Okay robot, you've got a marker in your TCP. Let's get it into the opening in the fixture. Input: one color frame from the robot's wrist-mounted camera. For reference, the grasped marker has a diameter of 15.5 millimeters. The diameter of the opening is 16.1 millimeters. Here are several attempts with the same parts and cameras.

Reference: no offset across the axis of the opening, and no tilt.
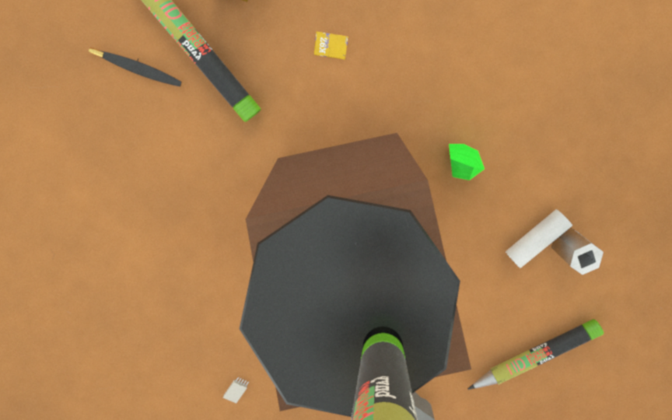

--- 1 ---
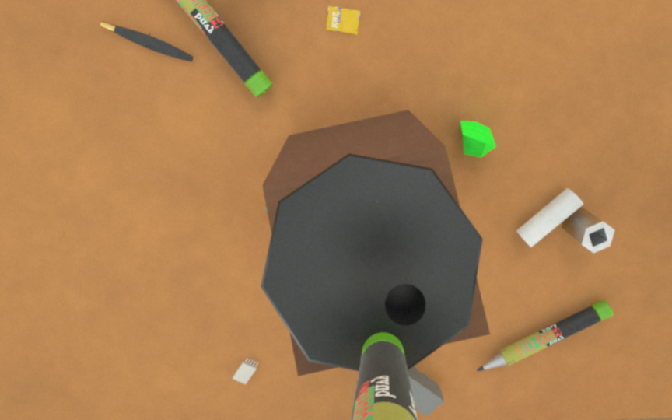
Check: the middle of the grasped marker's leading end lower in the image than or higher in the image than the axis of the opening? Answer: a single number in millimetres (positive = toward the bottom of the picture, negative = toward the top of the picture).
16.6
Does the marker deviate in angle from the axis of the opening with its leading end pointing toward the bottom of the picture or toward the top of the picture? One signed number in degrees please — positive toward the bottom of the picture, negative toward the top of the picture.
0
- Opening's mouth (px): [405, 304]

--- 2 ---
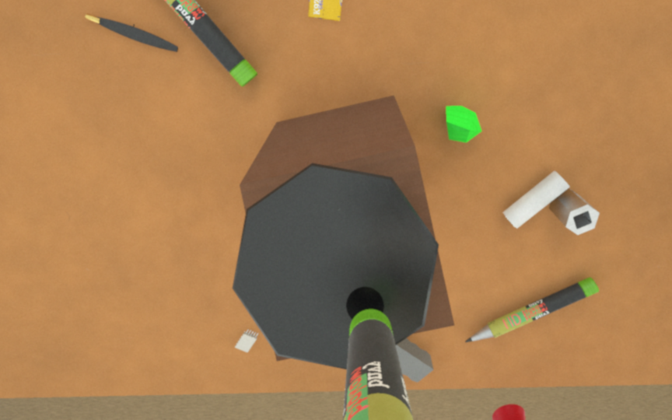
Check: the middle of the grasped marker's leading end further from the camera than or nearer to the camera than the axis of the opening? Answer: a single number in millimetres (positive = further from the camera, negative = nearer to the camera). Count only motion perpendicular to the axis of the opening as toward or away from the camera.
2.4
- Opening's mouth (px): [365, 305]

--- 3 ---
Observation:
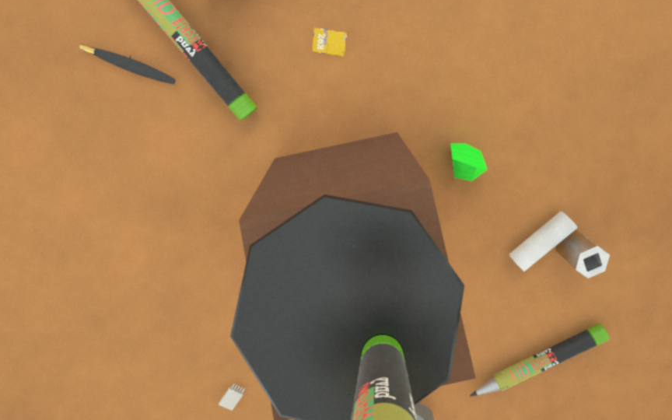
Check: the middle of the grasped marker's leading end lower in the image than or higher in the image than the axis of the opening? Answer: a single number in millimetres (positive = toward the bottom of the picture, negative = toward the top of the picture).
-0.1
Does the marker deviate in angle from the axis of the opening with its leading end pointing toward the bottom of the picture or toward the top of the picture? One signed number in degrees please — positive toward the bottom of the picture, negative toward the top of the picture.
0
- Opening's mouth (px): [382, 356]

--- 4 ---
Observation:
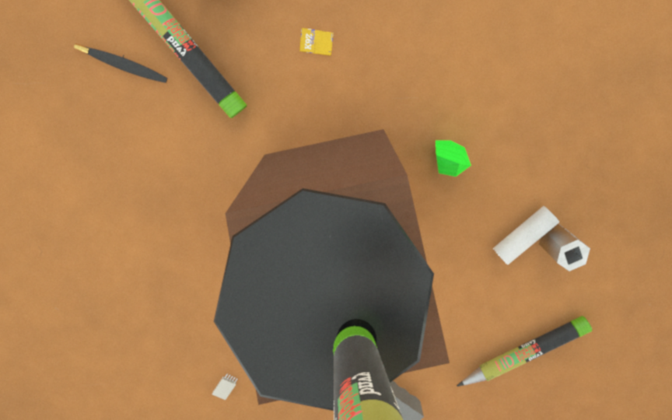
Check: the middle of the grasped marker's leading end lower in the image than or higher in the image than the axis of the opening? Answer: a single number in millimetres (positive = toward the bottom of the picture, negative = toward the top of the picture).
0.2
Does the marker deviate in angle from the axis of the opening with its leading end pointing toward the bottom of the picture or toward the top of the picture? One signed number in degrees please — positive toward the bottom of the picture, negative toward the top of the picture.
-2
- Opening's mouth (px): [356, 339]

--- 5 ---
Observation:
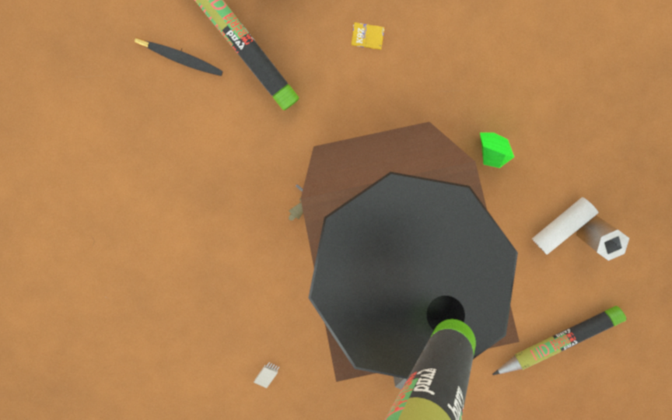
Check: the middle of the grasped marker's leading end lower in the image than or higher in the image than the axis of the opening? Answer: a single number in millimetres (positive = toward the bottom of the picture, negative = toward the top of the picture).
5.2
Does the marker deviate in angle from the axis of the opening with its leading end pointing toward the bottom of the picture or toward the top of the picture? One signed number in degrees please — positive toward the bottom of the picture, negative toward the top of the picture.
-4
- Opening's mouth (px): [445, 315]

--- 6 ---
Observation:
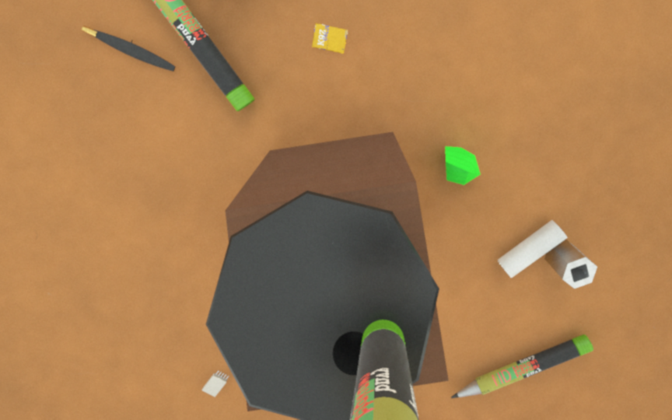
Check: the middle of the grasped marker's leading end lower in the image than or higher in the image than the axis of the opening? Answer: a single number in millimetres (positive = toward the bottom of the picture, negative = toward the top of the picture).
-5.3
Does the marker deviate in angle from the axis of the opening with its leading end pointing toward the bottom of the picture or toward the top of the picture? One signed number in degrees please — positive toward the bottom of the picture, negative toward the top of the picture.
-3
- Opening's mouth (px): [353, 353]

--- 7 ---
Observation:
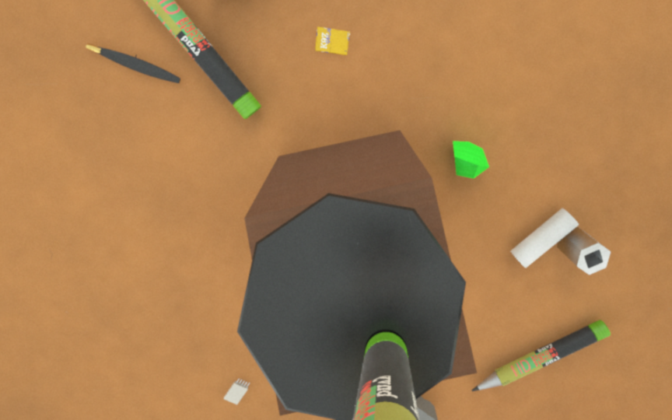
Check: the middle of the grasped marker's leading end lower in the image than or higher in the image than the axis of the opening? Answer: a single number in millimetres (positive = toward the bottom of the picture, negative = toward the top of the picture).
-0.2
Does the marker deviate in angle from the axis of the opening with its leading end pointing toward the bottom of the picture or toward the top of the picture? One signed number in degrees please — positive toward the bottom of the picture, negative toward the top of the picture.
0
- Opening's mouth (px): [385, 351]
